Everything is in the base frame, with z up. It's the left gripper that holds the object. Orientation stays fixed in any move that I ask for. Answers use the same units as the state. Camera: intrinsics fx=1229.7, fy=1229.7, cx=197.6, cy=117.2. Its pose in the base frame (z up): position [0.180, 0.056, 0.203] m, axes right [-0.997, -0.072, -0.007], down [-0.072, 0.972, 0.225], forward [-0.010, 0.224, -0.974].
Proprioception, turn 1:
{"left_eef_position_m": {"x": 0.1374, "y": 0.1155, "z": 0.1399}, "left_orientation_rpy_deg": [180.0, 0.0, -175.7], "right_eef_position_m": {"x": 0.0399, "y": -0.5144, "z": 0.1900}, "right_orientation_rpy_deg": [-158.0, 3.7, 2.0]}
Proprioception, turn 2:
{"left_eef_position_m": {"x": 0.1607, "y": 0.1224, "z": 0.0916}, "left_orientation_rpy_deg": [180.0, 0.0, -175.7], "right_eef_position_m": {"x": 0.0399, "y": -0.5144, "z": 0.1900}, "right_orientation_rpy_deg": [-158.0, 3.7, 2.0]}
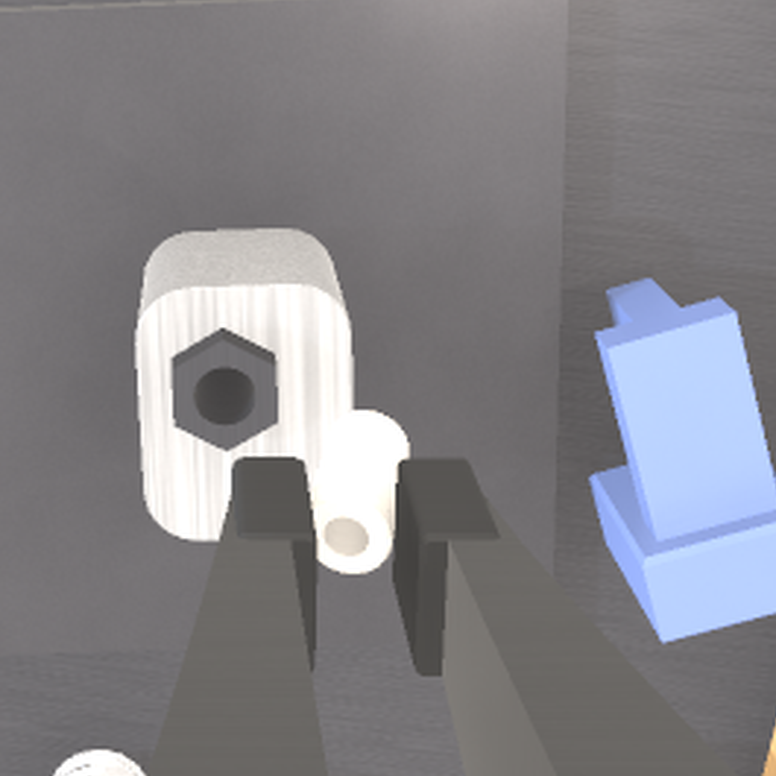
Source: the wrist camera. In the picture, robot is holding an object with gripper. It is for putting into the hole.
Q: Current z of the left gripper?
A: 0.0916 m

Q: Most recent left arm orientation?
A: [180.0, 0.0, -175.7]

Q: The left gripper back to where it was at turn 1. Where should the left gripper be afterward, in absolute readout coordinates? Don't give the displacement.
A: {"x": 0.1374, "y": 0.1155, "z": 0.1399}

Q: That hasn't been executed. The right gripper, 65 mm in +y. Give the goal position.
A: {"x": 0.0399, "y": -0.4494, "z": 0.1900}
